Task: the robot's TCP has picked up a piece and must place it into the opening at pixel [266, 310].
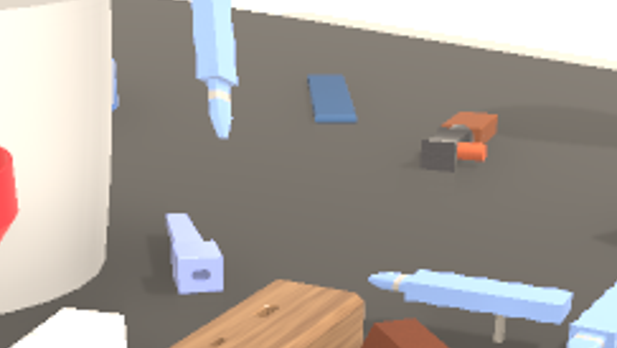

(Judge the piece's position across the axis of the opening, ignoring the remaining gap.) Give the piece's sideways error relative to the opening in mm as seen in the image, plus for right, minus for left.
-9 mm
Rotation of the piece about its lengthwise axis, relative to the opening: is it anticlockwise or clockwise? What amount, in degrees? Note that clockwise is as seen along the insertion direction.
Hard to tell from this view: somewhere between 13° clockwise and 23° anticlockwise. A closer look or another angle would help.
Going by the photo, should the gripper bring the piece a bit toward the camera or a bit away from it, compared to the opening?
A bit toward the camera, 10 mm.
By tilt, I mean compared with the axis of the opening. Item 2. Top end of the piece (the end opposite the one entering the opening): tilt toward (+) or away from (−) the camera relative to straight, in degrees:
-23°
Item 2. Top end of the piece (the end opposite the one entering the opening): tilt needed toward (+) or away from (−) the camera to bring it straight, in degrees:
23°
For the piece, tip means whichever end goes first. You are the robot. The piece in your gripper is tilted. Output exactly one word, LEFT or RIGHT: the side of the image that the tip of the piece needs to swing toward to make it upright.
LEFT
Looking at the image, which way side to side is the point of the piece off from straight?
Right
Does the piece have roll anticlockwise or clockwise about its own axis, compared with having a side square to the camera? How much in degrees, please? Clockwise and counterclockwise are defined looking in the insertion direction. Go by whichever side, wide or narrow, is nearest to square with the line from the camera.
Can't tell exactly from this view: somewhere between 37° clockwise and 1° clockwise. A closer look or another angle would help.
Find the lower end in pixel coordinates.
(222, 137)
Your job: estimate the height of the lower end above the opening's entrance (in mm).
39 mm
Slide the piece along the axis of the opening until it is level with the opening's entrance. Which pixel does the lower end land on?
(228, 297)
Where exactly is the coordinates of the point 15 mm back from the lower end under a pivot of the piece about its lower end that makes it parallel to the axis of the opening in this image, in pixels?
(220, 69)
